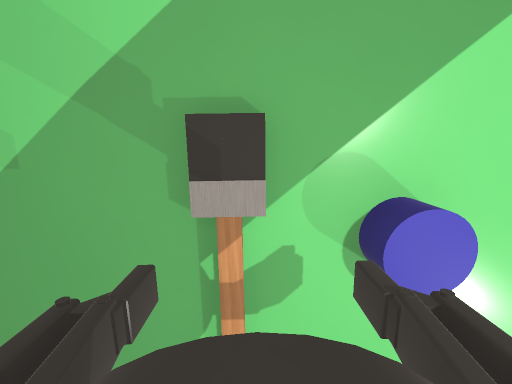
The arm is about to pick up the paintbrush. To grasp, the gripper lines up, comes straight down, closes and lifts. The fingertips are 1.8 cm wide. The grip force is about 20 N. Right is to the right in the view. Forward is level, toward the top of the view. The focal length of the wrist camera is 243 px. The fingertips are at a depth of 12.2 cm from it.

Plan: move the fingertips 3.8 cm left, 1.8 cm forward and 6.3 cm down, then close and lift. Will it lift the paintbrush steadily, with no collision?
Yes.

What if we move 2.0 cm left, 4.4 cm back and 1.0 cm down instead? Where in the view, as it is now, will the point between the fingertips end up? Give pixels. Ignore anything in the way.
[221, 341]

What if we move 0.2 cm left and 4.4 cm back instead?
[252, 355]

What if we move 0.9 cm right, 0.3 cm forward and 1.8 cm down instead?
[270, 258]

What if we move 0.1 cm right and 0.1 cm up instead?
[258, 282]

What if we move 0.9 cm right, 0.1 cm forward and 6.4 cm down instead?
[266, 233]

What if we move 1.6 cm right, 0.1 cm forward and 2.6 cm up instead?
[296, 316]

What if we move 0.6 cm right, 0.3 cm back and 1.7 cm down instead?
[266, 269]
